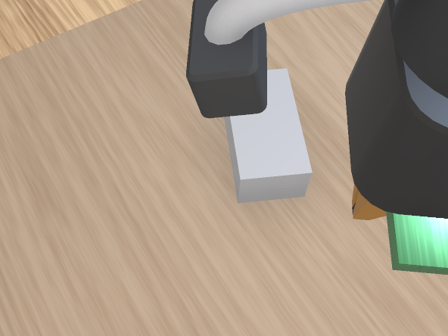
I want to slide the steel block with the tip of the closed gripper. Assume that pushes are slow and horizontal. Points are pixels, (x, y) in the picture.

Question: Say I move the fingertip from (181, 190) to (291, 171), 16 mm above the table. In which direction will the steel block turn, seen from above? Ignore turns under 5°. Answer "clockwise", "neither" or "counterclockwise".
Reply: counterclockwise

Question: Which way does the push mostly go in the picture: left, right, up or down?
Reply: right
